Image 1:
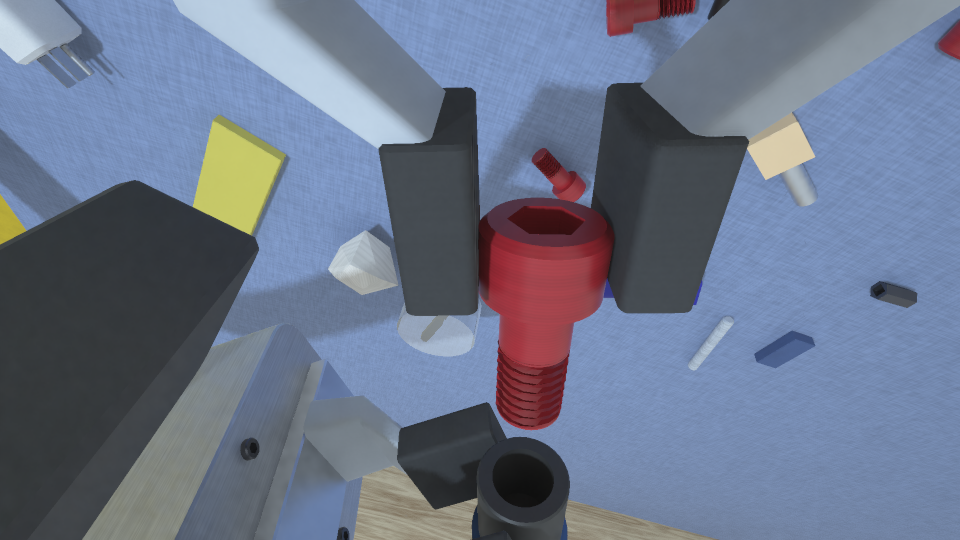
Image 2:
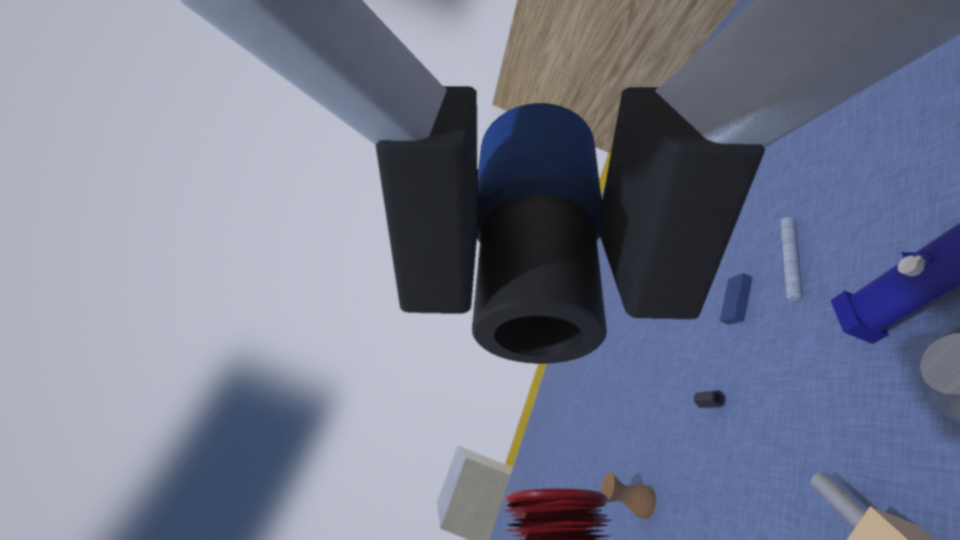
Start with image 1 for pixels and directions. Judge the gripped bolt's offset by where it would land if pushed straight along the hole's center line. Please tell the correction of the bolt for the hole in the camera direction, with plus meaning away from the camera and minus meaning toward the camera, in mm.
-2 mm

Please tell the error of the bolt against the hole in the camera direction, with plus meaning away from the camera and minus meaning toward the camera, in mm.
+2 mm

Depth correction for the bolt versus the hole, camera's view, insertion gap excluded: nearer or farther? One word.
nearer

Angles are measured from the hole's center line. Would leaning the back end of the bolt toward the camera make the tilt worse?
No
